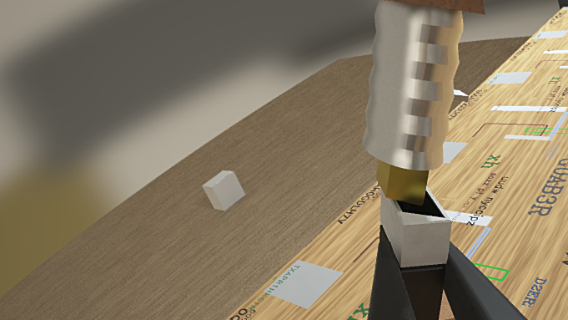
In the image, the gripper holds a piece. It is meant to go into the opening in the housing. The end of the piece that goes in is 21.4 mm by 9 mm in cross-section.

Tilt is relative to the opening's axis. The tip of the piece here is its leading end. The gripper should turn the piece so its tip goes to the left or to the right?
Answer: So the tip goes to the right.
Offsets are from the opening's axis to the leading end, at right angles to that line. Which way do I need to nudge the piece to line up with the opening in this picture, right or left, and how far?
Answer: Right, 5.0 mm
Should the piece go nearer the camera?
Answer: Yes
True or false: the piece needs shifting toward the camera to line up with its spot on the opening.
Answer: True
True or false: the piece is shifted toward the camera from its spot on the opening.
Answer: False
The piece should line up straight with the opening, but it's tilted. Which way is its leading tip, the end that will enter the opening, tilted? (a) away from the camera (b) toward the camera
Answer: b
